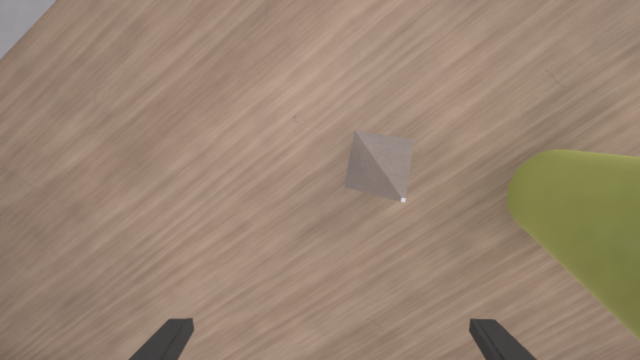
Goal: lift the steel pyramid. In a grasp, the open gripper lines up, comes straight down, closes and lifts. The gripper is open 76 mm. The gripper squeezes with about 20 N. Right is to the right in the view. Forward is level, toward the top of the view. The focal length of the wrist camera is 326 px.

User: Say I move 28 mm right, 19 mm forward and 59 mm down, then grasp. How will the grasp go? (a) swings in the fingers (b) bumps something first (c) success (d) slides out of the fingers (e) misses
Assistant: c

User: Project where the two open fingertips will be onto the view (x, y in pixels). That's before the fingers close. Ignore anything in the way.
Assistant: (306, 195) and (481, 193)

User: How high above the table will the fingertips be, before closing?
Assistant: 50 mm

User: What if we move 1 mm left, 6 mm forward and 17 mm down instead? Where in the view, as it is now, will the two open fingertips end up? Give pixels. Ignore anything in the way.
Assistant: (210, 271) and (445, 270)

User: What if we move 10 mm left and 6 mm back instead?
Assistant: (159, 342) and (428, 343)

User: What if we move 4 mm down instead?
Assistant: (199, 314) and (463, 315)

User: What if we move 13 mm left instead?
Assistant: (147, 322) and (420, 323)
